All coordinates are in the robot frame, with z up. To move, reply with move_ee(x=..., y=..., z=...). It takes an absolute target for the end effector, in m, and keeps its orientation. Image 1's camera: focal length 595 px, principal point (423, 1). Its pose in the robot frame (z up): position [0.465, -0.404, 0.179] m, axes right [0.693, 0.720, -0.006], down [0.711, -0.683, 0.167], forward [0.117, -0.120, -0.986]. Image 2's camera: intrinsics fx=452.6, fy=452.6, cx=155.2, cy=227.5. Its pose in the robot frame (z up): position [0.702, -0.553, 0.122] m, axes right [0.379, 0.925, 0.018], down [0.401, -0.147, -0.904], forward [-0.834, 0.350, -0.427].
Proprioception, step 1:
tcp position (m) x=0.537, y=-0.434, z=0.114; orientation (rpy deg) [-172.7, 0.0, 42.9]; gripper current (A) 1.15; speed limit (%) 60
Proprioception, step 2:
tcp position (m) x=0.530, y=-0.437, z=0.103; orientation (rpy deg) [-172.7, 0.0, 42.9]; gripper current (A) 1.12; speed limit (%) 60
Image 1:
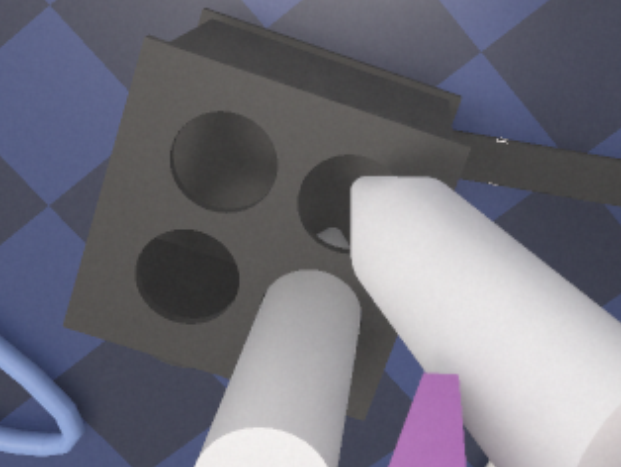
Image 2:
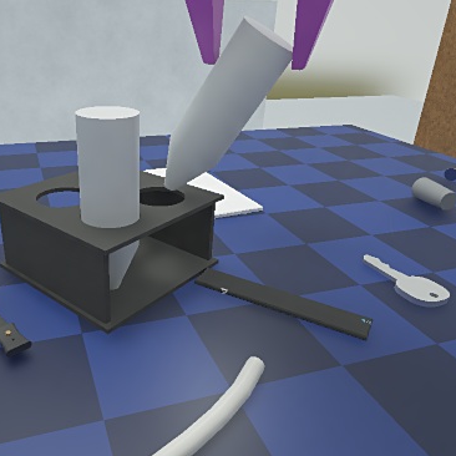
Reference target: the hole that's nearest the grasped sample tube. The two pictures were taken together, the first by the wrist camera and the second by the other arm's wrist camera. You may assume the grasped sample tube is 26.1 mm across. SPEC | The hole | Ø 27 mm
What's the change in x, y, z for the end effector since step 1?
x=-0.007, y=-0.003, z=-0.011
